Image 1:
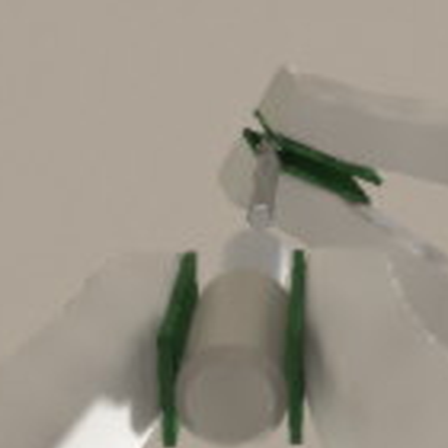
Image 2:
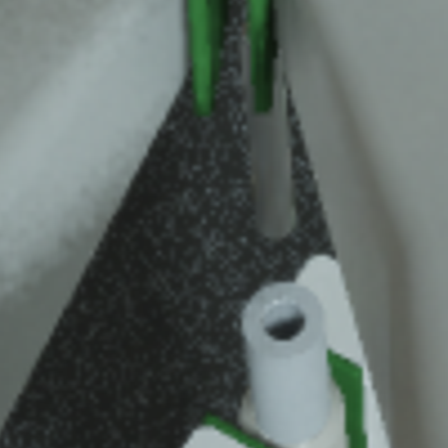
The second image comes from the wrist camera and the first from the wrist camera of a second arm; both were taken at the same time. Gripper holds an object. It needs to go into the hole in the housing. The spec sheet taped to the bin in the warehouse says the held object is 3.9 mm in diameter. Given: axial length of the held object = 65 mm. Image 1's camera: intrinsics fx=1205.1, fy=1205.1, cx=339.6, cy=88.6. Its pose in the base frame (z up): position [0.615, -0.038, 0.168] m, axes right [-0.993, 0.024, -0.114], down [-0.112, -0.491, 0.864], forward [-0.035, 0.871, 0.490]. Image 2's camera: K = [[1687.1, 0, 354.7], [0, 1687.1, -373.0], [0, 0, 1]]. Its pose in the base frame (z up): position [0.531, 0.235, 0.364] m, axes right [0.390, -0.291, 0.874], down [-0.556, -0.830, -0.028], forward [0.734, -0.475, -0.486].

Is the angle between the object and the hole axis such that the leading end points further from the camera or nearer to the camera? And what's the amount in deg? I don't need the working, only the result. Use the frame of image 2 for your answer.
0.0 deg
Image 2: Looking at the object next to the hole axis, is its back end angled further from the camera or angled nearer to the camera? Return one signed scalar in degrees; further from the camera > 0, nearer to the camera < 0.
0.0
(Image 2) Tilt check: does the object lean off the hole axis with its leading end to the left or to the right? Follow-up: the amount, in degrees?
left, 0.3 deg
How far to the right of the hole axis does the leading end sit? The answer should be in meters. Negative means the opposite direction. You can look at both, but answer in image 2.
0.0001
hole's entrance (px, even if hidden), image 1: (254, 258)
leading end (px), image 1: (259, 218)
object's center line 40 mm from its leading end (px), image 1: (271, 146)
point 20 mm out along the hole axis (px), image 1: (262, 211)
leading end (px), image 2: (276, 224)
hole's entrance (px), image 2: (283, 319)
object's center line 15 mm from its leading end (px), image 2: (268, 130)
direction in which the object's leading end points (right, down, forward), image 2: [0.02, 0.80, 0.59]
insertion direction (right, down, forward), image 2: [0.03, 0.80, 0.59]
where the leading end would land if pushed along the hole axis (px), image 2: (284, 318)
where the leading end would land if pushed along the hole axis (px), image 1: (252, 259)
